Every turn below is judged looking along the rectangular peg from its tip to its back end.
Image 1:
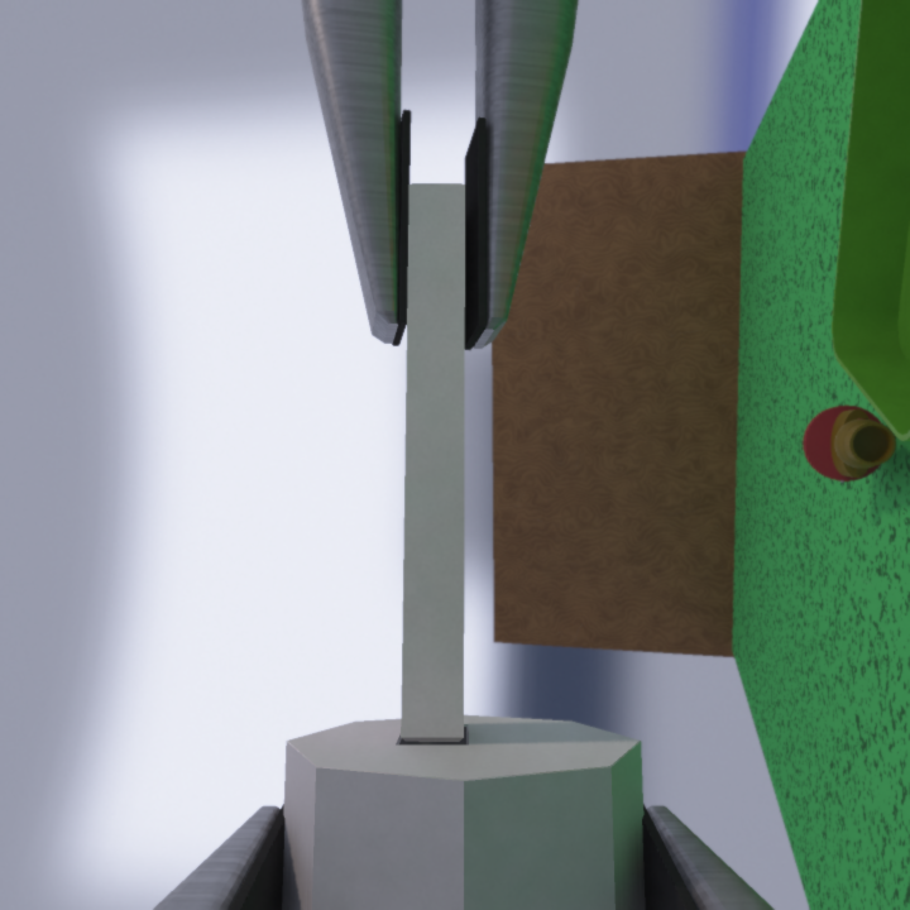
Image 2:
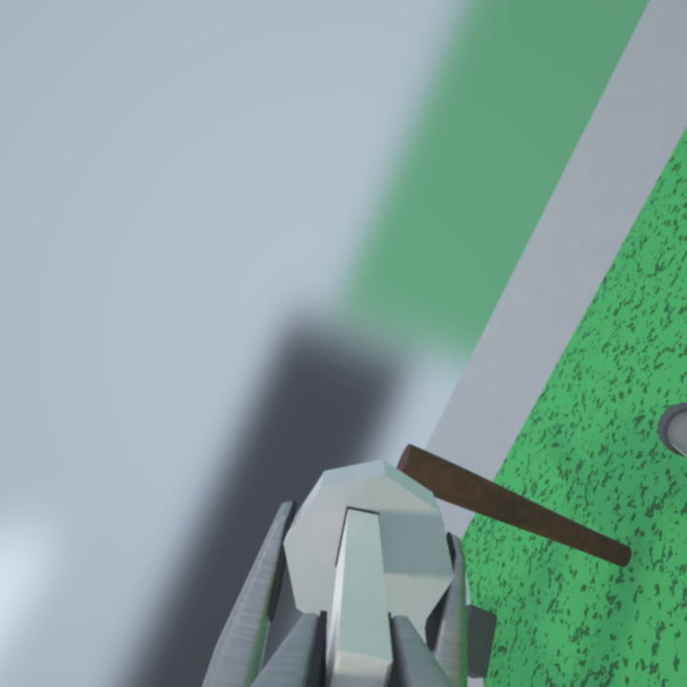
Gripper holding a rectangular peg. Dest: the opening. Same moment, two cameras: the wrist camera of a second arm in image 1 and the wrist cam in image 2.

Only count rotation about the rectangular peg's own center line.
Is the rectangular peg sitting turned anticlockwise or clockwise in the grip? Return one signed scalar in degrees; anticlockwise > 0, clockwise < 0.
10.0
